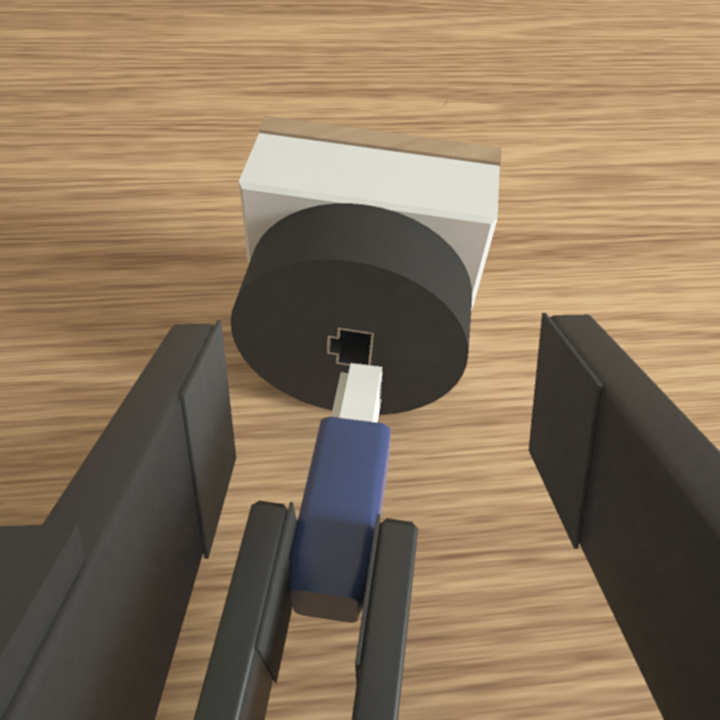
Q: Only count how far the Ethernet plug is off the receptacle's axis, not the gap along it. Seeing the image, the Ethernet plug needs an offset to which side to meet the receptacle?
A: The left

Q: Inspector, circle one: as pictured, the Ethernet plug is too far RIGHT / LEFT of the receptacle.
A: Right

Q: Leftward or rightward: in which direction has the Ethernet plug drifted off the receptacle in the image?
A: Rightward

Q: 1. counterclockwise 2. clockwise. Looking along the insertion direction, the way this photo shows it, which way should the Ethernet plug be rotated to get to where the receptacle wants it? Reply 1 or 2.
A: 2

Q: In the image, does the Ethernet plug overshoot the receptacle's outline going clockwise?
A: No.

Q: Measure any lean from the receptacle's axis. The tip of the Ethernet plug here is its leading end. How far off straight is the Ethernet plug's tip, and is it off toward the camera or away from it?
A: 3.3°, away from the camera
